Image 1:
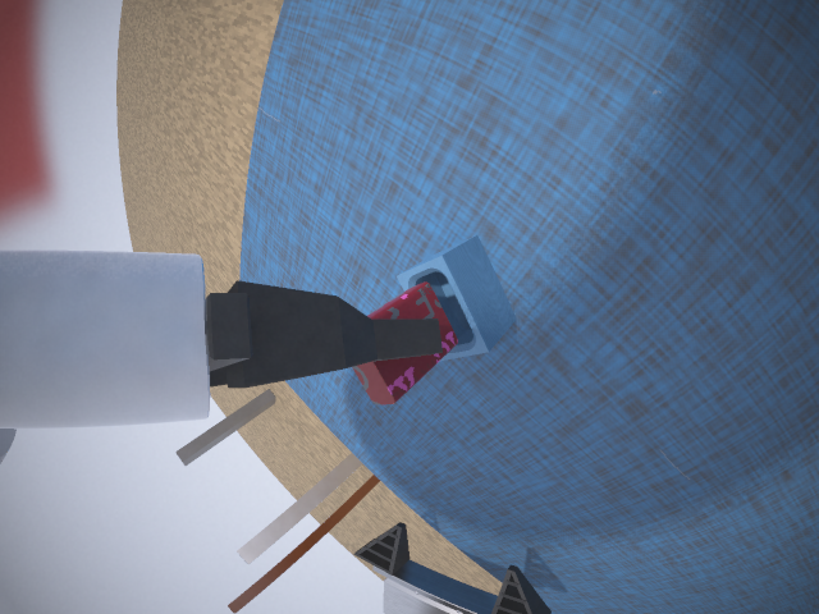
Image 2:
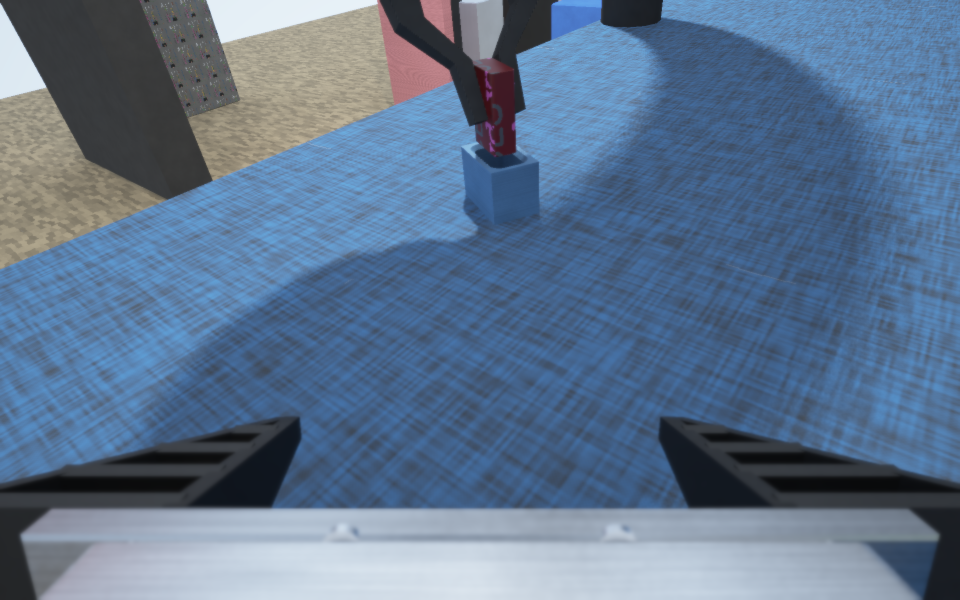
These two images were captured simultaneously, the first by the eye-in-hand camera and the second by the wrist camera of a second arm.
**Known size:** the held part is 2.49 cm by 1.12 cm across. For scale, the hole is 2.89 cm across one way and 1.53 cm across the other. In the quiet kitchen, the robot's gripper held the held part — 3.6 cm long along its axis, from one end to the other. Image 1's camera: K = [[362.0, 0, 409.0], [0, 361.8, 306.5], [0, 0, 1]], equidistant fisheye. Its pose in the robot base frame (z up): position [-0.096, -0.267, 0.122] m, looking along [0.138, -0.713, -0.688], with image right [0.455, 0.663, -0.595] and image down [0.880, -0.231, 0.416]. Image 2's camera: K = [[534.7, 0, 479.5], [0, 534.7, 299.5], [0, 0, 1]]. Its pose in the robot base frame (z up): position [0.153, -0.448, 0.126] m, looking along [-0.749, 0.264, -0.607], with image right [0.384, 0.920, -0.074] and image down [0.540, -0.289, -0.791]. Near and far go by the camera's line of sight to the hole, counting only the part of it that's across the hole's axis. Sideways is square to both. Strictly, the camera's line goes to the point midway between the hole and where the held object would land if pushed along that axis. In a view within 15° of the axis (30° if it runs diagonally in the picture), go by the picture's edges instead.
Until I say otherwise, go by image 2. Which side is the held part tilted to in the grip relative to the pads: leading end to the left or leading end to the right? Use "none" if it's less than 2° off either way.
Left
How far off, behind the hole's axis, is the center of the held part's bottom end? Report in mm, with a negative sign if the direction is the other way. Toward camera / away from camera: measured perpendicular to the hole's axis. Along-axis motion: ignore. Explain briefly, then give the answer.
Image 2: leading end at (495, 146), hole at (498, 153)
Image 1: leading end at (433, 316), hole at (441, 312)
Let g be the gap along the axis, d the offset away from image 2's camera, and s the offset to the right in image 2
s ≈ -1.0 mm
In image 2 it looks 3.4 mm out along the axis: 0.93 g + 0.38 d = 3.4
In image 1 it looks -0.8 mm across the axis (down is positive): -0.78 d + 0.63 s = -0.8
Solving: g = 3.6 mm, d = 0.2 mm
Final answer: 0.2
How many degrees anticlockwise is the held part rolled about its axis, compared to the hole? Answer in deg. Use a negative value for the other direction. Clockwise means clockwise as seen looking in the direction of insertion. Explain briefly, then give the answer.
Across its leading end, its midline runs from (484, 148) to (506, 143)
Matched to the hole, that would run from (484, 148) to (506, 143)
So it's rolled about 0°
Final answer: 0
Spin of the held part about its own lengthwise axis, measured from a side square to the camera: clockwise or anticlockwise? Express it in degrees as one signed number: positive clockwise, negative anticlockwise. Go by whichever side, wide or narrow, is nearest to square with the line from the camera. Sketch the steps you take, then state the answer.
Across its leading end, its midline runs from (484, 148) to (506, 143)
Square to the camera, that would run from (483, 147) to (507, 145)
So it's rolled about 23° anticlockwise
Final answer: -23
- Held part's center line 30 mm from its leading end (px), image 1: (378, 359)
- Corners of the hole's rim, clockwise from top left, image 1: (408, 282), (438, 270), (474, 343), (443, 350)
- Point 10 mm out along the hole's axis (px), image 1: (425, 325)
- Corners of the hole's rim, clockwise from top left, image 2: (472, 147), (500, 140), (526, 160), (495, 167)
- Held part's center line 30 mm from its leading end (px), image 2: (491, 79)
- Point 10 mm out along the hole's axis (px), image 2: (497, 132)
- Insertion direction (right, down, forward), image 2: [0.07, 0.79, 0.61]
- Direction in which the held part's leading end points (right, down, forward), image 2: [0.07, 0.79, 0.61]
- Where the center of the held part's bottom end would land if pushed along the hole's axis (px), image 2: (496, 153)
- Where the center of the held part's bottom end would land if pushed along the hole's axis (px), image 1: (438, 311)
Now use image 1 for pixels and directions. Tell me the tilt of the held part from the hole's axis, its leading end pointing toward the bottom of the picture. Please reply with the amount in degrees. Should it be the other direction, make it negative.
0
